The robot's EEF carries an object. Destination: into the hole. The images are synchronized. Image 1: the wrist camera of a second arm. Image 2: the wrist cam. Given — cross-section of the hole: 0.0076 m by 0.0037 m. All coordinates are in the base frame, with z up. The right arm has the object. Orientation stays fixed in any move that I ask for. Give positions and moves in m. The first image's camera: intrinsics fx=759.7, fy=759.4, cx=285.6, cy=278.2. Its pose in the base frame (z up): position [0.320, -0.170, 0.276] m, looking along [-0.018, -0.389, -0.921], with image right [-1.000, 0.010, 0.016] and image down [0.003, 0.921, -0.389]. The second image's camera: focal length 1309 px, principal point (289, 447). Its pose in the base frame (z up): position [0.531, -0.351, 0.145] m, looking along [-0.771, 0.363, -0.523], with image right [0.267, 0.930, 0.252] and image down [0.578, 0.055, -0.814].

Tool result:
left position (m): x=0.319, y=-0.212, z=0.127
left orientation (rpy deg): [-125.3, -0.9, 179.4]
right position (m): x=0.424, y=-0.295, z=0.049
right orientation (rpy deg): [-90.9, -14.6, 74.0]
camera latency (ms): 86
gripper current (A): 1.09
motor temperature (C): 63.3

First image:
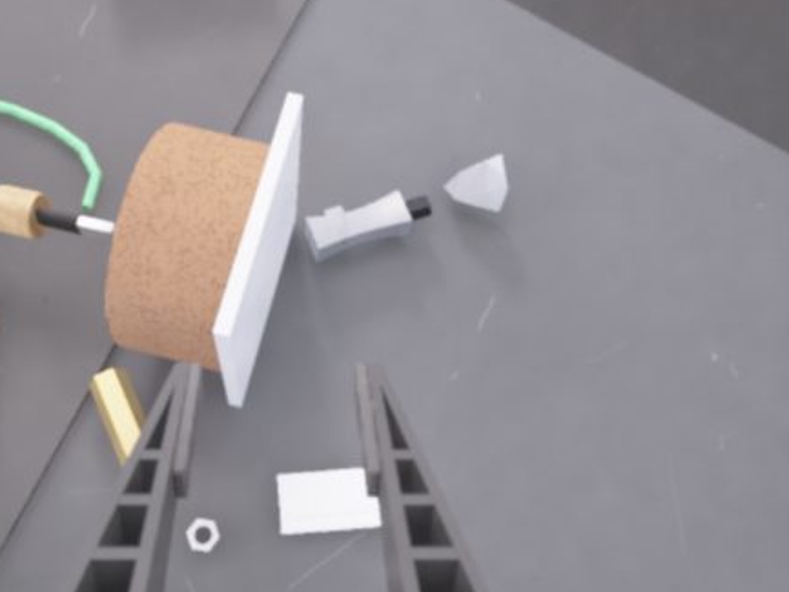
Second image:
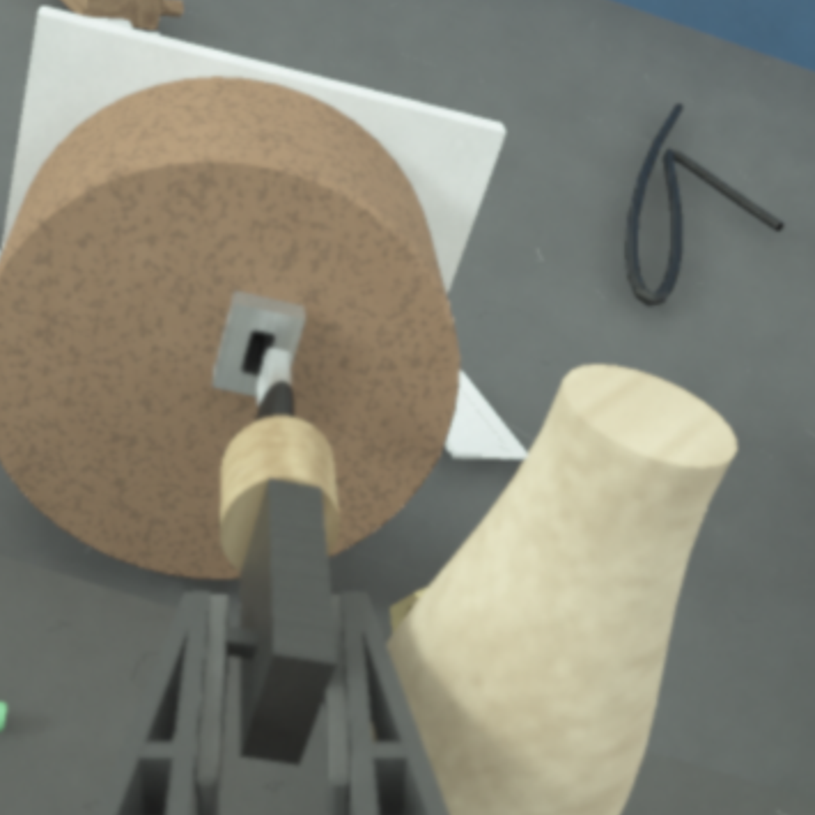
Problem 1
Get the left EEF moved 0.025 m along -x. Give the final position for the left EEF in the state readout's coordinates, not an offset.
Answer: x=0.294, y=-0.212, z=0.127

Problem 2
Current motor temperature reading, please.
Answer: 63.3 C
